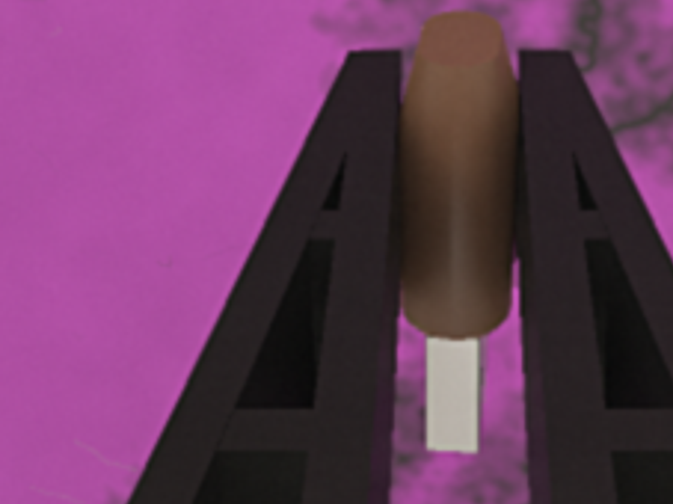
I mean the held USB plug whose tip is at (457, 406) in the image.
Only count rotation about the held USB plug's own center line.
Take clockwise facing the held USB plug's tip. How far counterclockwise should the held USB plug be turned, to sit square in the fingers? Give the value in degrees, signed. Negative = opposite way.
-4
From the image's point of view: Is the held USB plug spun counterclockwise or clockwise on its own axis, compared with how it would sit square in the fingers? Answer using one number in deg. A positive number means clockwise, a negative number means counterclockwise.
+4
